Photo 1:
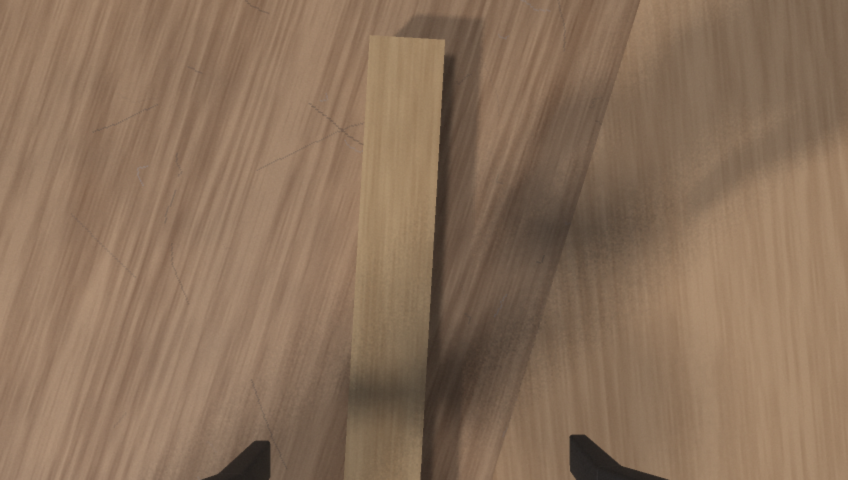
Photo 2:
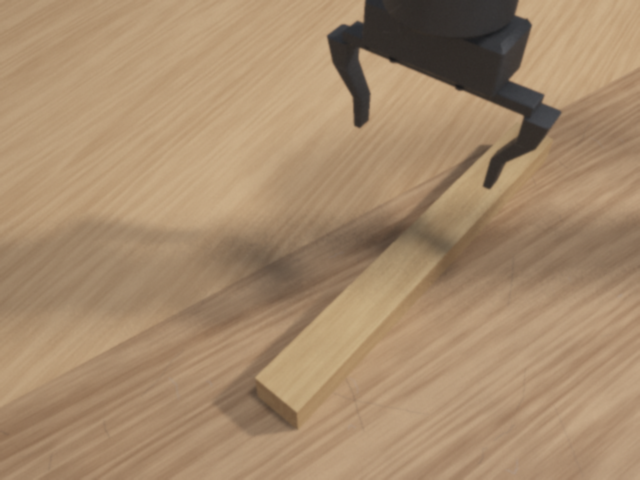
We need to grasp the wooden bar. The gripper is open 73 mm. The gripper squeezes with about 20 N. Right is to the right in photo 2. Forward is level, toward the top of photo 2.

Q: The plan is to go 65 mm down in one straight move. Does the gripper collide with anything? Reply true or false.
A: false
